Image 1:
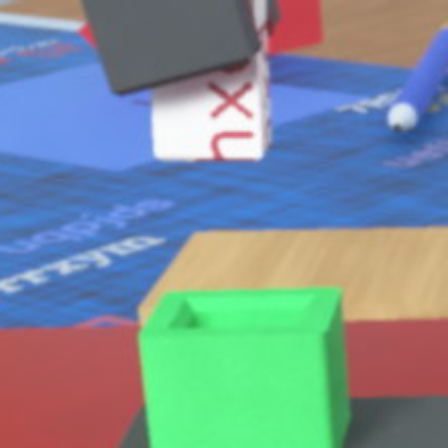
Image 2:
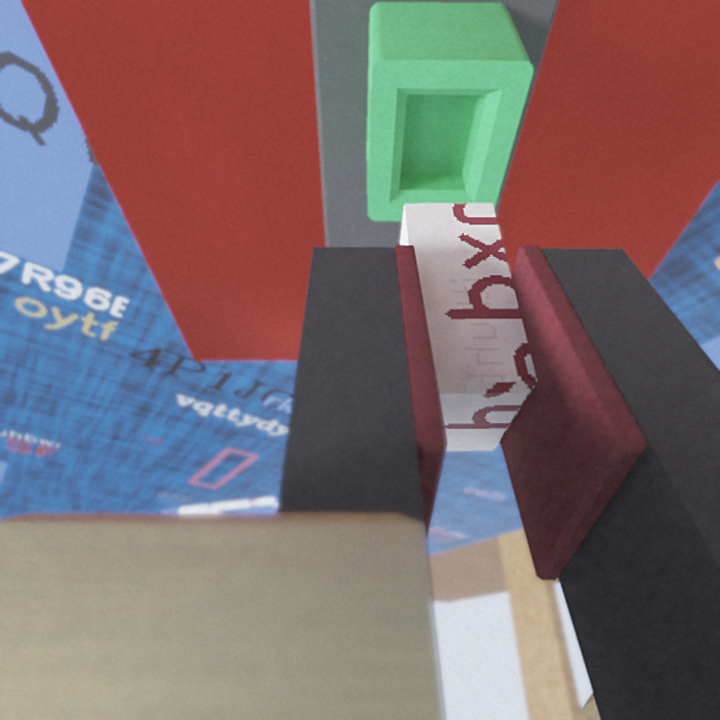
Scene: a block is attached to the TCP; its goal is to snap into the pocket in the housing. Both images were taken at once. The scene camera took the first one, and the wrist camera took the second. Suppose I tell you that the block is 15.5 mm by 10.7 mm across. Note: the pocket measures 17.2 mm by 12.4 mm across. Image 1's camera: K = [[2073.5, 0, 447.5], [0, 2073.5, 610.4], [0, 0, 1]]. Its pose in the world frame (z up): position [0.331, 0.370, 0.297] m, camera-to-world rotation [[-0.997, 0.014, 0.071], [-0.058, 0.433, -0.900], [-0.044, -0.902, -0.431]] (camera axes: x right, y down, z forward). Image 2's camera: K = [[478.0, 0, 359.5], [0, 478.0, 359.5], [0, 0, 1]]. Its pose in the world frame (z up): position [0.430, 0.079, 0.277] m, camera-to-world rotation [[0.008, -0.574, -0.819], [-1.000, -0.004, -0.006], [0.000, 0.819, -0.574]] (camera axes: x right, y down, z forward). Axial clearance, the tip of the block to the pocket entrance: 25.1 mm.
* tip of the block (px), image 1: [214, 153]
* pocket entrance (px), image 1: [242, 311]
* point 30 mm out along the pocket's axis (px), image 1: [225, 115]
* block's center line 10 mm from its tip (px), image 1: [210, 84]
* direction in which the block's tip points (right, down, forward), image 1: [0.01, 0.91, 0.42]
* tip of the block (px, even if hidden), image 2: [438, 246]
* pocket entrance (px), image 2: [439, 152]
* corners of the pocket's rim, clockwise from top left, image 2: [407, 99], [488, 100], [466, 196], [399, 195]
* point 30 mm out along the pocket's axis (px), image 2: [461, 281]
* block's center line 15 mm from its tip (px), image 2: [451, 336]
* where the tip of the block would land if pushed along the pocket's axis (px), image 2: [424, 143]
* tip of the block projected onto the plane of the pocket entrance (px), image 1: [229, 317]
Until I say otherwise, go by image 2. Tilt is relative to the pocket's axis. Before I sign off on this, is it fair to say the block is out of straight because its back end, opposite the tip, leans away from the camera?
Yes
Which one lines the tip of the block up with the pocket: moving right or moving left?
right
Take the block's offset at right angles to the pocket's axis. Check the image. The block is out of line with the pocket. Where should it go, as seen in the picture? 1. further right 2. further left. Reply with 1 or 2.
1
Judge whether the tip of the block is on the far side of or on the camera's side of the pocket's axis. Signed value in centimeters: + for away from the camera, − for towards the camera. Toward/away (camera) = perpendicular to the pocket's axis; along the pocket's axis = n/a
-0.2
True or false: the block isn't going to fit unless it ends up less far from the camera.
False
